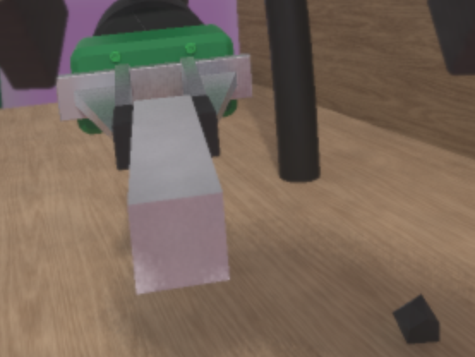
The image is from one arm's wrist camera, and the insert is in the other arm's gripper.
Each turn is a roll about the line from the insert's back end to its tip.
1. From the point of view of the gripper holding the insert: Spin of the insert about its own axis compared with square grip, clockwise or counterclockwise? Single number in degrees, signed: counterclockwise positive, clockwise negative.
0.6
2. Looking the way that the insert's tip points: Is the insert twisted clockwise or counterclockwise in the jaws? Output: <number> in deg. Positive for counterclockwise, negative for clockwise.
0.6
